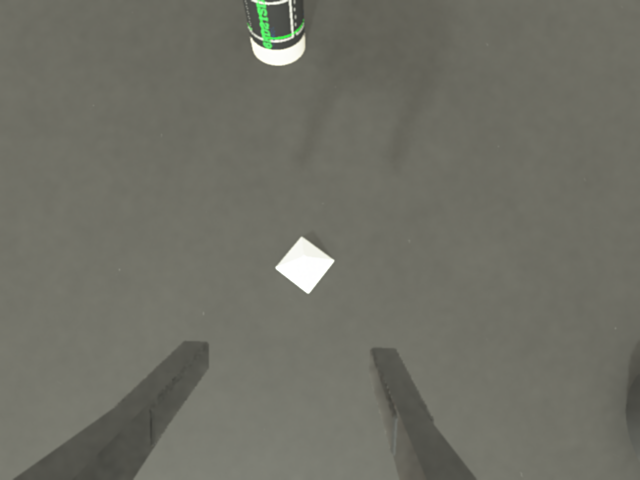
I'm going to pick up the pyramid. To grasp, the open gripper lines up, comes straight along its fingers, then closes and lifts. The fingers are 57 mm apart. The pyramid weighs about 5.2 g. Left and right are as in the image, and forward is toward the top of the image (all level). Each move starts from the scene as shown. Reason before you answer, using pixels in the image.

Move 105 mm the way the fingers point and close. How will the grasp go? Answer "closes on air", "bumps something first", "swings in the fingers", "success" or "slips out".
Open fingertips: (263, 285) and (346, 288)
Their height above the table: 8 mm
Way in: clear.
Between the pads: nothing. They close 4 mm short of it.
Answer: closes on air

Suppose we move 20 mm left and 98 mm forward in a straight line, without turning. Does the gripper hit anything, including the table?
Path of the gripper's tip: (289, 358) to (252, 131)
Height above the table: 104 mm to 104 mm
Nothing is in the way.
Answer: No
